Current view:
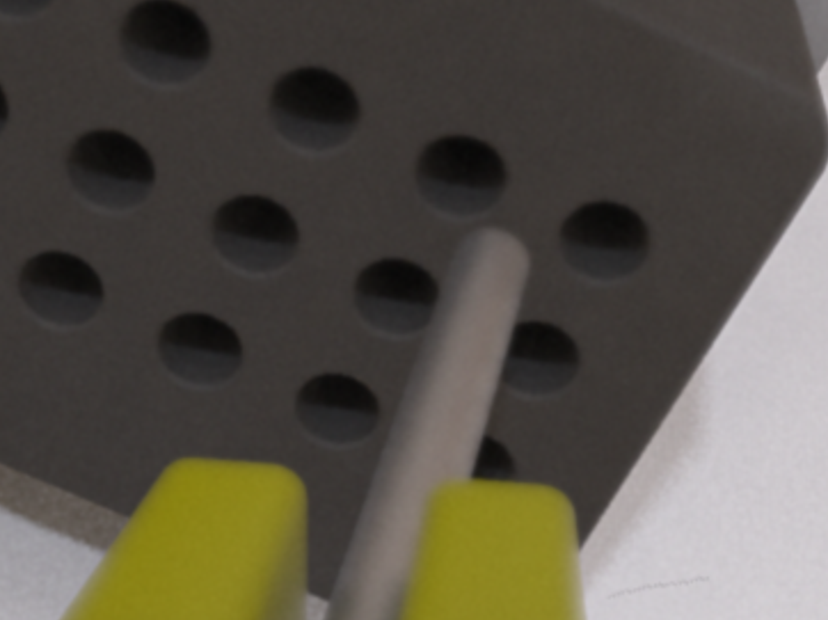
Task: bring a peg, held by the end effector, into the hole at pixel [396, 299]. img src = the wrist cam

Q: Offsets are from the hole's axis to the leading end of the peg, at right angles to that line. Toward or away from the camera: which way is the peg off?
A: Toward the camera

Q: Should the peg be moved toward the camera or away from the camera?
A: away from the camera

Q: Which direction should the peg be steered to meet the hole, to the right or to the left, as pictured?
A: It should be steered to the left.

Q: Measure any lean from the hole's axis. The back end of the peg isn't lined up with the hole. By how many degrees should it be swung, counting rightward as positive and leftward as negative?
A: +6°

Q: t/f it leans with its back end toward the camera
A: false
